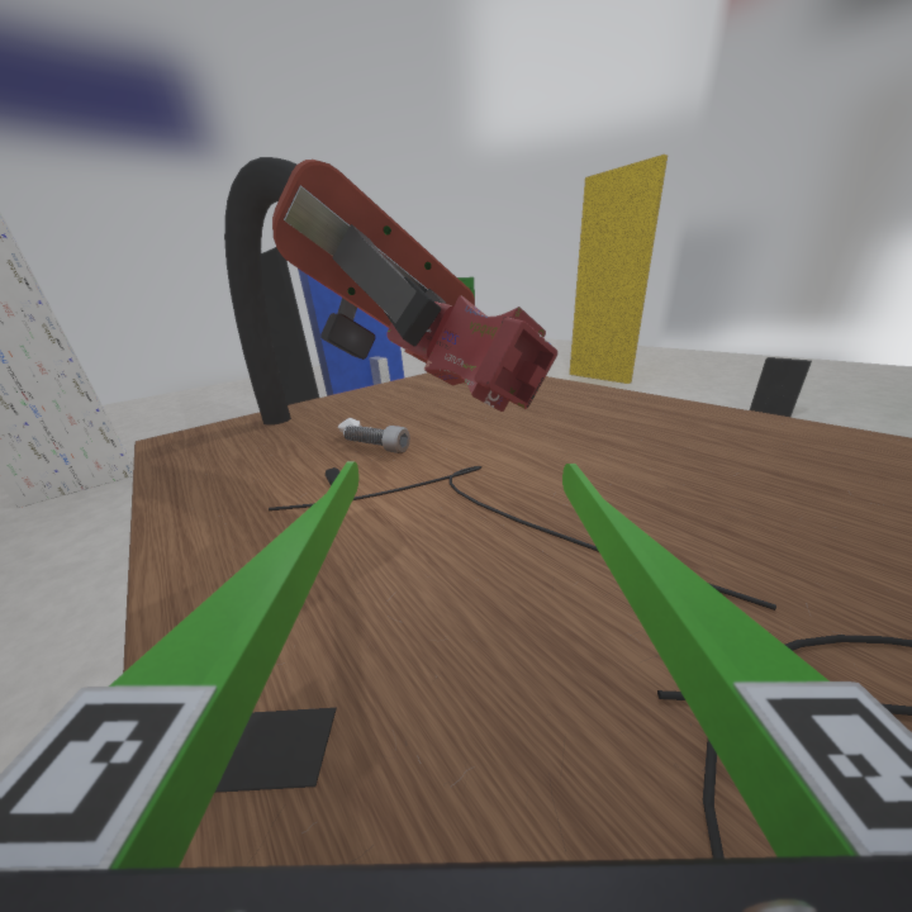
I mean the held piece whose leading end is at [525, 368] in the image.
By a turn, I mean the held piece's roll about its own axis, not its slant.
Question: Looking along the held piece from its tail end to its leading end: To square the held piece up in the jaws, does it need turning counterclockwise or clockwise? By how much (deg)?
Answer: counterclockwise, 3.1°
